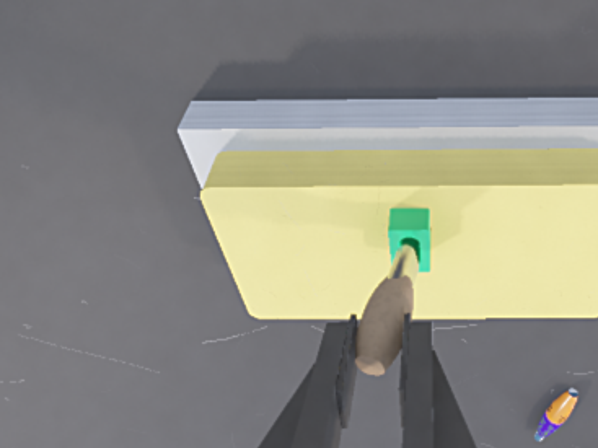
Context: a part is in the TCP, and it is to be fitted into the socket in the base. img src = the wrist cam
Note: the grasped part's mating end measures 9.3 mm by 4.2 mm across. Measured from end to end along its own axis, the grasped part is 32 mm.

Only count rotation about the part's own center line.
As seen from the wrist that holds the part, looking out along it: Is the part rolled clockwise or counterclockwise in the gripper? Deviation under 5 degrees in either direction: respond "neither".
Counterclockwise
